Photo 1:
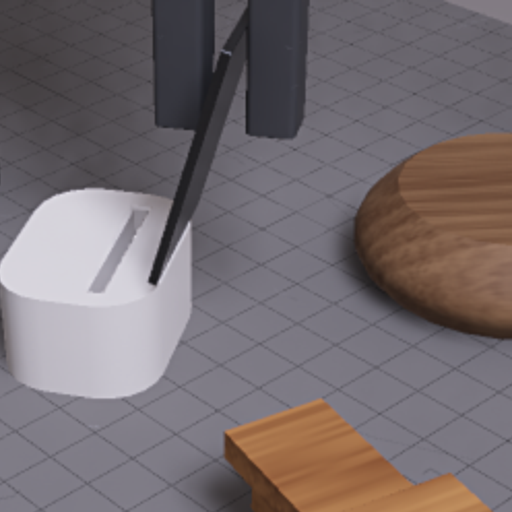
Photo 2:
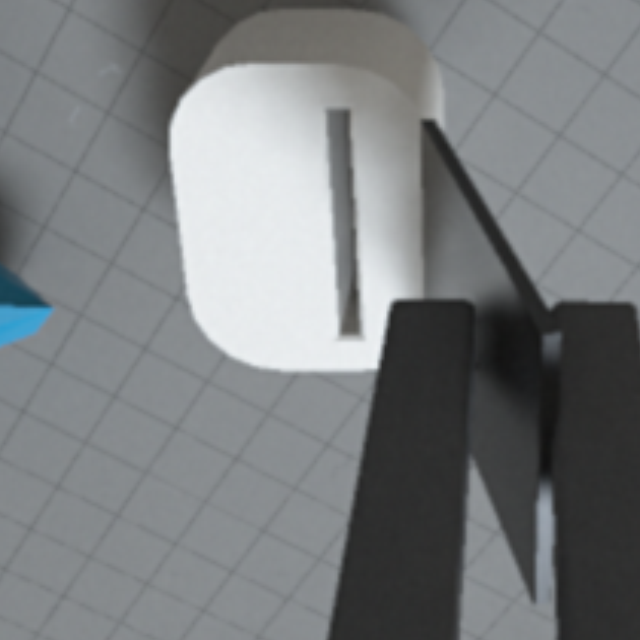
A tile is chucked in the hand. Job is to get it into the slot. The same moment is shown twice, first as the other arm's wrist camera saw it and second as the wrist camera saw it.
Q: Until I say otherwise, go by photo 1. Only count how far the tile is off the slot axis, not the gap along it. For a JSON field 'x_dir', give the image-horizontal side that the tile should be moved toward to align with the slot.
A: left

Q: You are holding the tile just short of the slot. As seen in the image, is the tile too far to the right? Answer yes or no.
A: Yes

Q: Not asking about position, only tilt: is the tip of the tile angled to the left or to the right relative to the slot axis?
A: Left

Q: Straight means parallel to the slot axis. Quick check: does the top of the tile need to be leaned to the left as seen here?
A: Yes.

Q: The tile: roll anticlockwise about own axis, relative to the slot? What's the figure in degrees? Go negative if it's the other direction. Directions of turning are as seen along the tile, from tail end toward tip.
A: 0

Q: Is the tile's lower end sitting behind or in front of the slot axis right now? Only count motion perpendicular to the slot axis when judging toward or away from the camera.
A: In front

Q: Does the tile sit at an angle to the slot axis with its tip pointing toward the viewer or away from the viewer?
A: Away
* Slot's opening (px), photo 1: [118, 247]
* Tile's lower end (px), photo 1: [173, 242]
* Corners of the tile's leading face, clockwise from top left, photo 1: [189, 202], [197, 205], [156, 286], [147, 283]
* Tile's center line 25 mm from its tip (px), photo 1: [205, 142]
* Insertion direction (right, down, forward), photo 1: [0.05, 0.77, 0.63]
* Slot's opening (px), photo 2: [343, 229]
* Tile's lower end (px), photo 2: [429, 234]
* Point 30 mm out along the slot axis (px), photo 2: [310, 347]
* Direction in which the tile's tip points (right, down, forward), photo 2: [-0.27, -0.45, 0.85]
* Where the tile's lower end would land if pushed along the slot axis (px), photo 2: [430, 226]
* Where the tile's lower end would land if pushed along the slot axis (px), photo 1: [173, 252]
